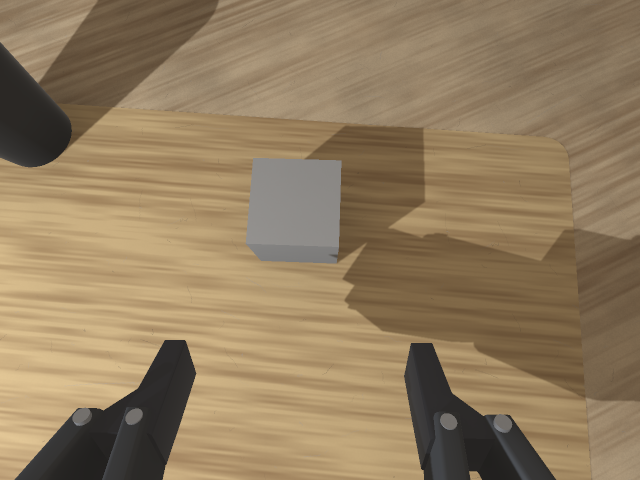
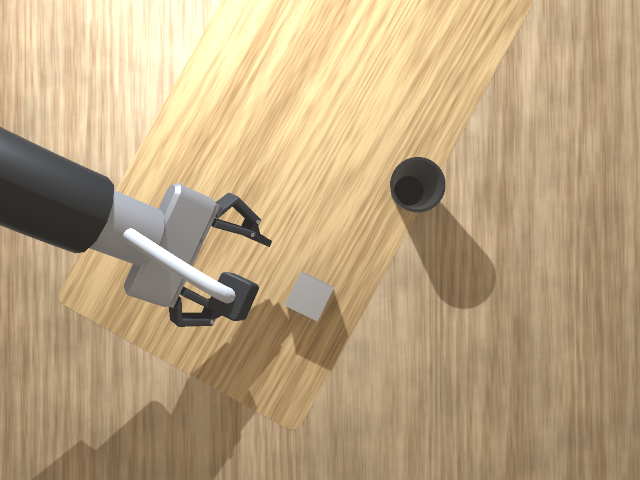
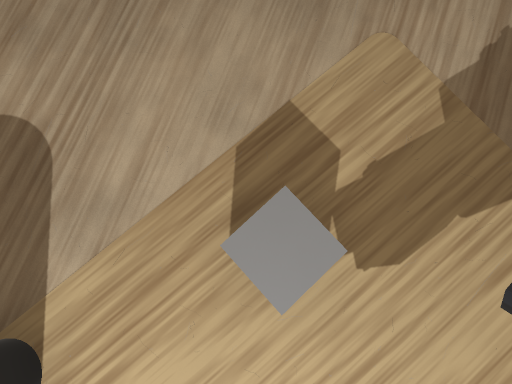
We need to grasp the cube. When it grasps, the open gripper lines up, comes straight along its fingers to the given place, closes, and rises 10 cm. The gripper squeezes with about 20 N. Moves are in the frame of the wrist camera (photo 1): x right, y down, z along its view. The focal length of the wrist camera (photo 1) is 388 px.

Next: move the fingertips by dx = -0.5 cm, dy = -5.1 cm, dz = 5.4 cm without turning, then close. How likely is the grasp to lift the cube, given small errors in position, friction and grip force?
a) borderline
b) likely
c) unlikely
b

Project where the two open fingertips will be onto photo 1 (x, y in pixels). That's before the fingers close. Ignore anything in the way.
(218, 224) and (373, 225)

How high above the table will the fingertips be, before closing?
2.7 cm

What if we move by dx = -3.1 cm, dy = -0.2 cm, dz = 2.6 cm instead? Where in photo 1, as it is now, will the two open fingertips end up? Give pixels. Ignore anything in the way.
(139, 335) and (321, 337)

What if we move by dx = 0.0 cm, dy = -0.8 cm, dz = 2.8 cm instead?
(212, 320) and (392, 322)

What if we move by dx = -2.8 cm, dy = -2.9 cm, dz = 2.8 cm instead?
(147, 272) and (326, 273)

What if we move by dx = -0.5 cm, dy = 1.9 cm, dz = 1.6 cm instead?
(192, 393) and (385, 396)
